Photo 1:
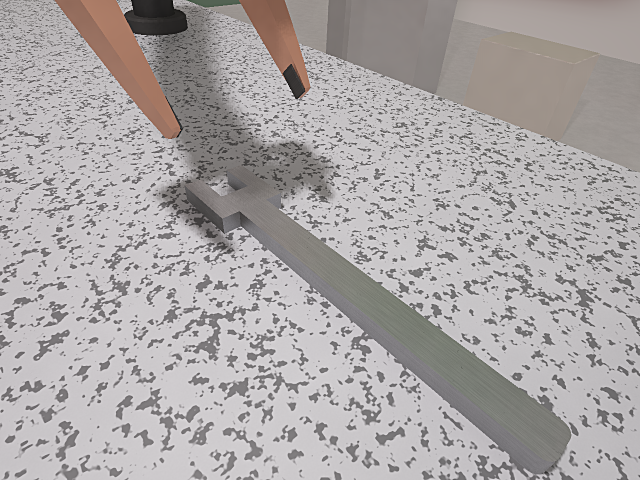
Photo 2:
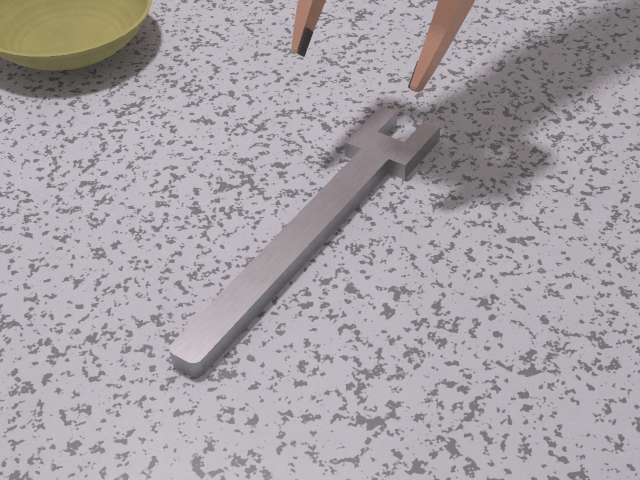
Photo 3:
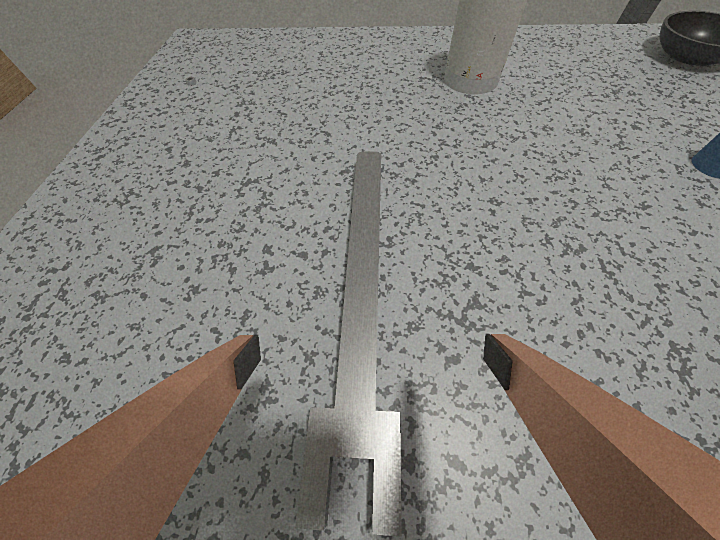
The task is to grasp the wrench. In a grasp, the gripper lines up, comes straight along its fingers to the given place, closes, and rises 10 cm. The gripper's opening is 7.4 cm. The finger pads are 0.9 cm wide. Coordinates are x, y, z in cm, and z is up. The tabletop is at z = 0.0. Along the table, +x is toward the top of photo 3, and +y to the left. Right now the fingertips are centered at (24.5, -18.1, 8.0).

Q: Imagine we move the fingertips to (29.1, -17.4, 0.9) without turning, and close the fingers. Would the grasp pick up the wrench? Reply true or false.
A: true

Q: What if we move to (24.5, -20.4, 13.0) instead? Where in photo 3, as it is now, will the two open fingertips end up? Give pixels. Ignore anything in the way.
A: (292, 268) and (698, 263)
